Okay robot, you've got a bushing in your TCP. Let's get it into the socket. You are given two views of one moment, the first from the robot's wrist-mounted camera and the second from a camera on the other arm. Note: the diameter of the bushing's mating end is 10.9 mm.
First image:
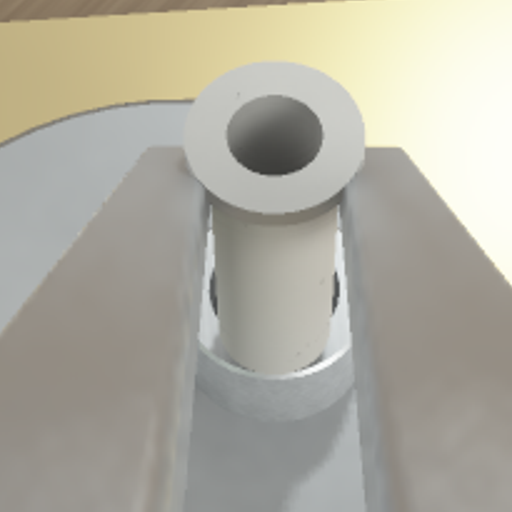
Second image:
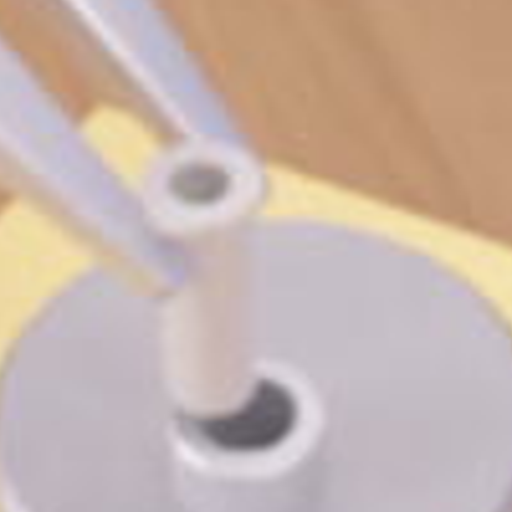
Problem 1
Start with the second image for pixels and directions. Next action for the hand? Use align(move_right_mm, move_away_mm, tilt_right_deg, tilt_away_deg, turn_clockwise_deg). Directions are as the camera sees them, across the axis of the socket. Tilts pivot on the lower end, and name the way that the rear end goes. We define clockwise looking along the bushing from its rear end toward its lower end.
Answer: align(4.2, -3.1, 0, 0, 0)
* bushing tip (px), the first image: (274, 323)
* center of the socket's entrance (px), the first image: (274, 288)
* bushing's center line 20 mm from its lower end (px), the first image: (274, 219)
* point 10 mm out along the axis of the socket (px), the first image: (274, 238)
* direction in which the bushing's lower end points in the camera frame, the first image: [0.00, 0.54, 0.84]
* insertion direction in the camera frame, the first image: [0.00, 0.54, 0.84]
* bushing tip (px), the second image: (211, 383)
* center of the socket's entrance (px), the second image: (247, 413)
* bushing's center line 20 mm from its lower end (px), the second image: (204, 266)
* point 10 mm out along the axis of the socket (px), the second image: (244, 357)
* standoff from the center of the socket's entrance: 0.3 cm
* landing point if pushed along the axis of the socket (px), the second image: (212, 397)
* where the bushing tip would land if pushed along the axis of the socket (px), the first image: (274, 335)
